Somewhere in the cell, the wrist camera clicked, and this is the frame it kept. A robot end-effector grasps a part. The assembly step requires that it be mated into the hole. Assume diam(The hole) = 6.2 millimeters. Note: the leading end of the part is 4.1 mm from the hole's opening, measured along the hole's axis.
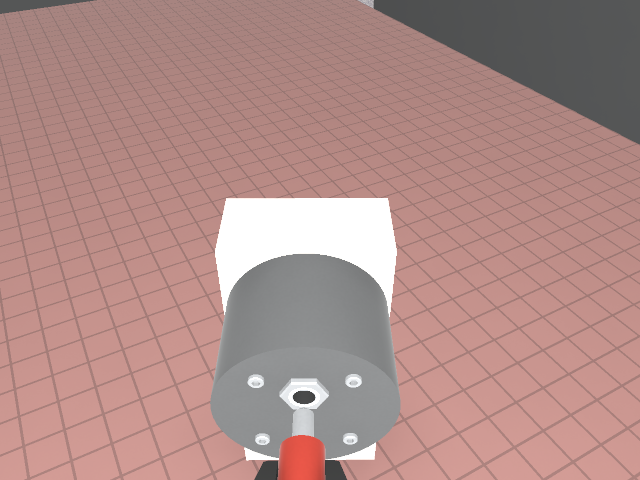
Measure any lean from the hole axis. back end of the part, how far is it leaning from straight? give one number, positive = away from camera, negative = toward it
-3°
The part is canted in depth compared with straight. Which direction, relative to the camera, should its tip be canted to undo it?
Toward the camera
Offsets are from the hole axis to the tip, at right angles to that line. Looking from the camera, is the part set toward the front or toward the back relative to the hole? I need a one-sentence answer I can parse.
It is set toward the back.
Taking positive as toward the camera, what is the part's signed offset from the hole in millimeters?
-0.8 mm
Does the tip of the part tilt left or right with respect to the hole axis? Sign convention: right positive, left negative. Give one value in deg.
+1
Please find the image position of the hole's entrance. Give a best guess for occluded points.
(304, 397)
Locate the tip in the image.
(303, 412)
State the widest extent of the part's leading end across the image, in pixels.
15 px
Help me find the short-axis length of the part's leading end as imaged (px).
9 px
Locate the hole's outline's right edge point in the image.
(315, 397)
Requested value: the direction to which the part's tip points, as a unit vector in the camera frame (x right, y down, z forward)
[0.00, -0.58, 0.81]
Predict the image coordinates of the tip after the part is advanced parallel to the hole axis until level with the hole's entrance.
(304, 399)
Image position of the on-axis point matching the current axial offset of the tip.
(303, 410)
